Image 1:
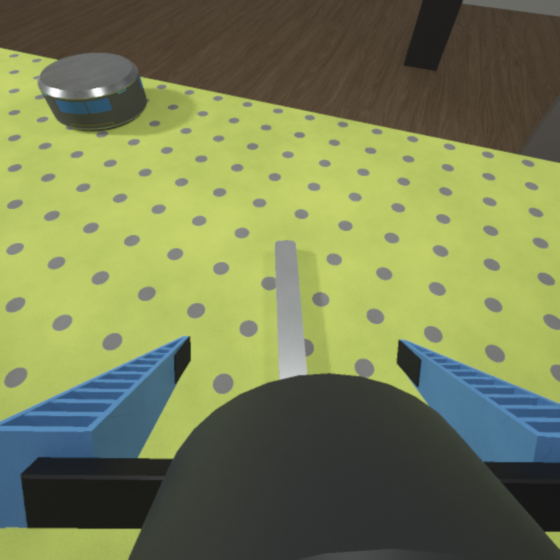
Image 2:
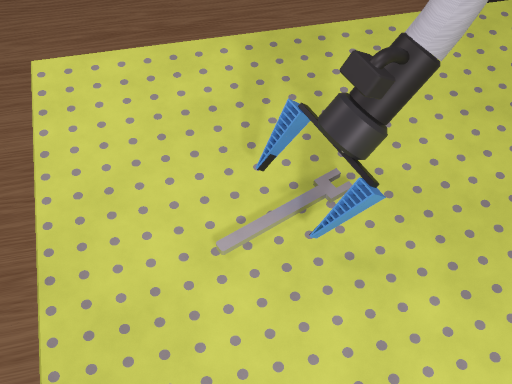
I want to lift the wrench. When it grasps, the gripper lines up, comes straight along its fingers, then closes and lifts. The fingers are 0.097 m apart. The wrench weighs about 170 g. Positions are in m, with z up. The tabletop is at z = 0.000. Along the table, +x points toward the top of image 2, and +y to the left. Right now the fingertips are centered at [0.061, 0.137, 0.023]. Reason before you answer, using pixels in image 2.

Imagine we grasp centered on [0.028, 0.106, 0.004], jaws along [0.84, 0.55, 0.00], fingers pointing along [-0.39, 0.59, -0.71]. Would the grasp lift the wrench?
Open fingertips: [288, 207] and [344, 273]
Their height above the table: 0.004 m
Way in: a finger hits the wrench at [298, 199].
Answer: No.
